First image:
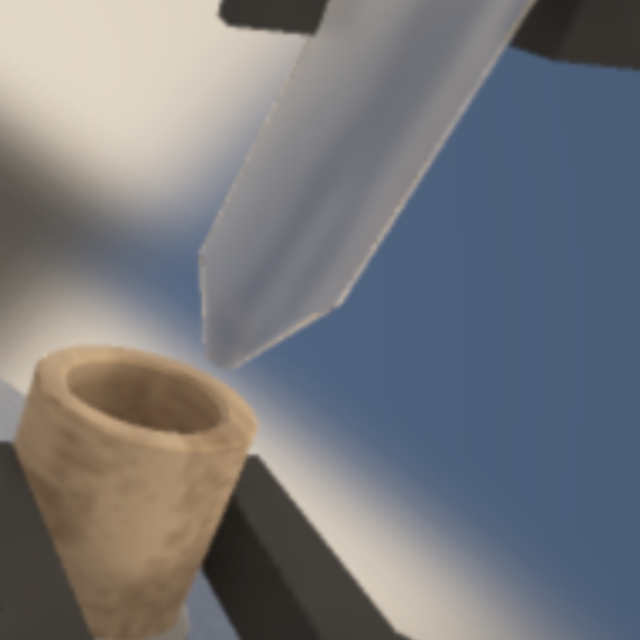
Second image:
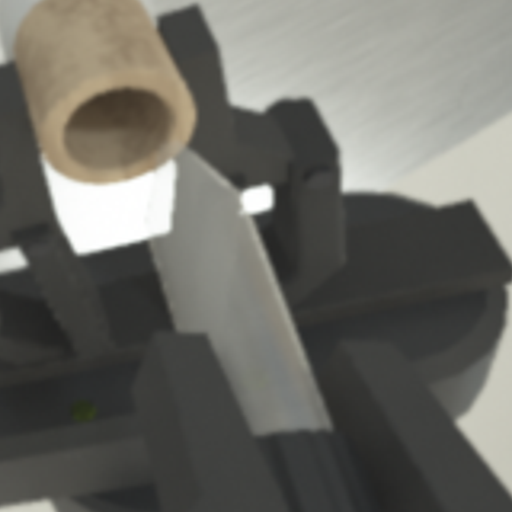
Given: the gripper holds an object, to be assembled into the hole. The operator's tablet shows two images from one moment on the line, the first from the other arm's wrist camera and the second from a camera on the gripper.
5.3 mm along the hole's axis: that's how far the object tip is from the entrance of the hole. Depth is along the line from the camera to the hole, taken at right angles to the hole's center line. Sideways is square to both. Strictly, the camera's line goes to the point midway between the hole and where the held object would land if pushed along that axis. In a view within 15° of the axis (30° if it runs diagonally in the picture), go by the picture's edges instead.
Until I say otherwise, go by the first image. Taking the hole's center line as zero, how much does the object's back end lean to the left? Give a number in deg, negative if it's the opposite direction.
-6
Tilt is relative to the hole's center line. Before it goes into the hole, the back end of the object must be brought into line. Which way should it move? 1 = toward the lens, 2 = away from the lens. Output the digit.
2
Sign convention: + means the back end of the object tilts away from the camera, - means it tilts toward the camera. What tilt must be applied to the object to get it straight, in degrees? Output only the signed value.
+12
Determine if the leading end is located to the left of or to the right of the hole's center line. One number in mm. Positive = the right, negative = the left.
+5.9
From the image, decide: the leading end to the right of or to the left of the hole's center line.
Right
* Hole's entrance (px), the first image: (143, 391)
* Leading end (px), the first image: (222, 358)
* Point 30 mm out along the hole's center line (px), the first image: (236, 126)
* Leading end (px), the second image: (170, 148)
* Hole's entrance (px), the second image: (116, 132)
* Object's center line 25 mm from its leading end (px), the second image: (221, 295)
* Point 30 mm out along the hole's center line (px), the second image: (171, 272)
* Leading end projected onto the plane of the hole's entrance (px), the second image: (161, 126)
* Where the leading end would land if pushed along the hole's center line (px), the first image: (205, 400)
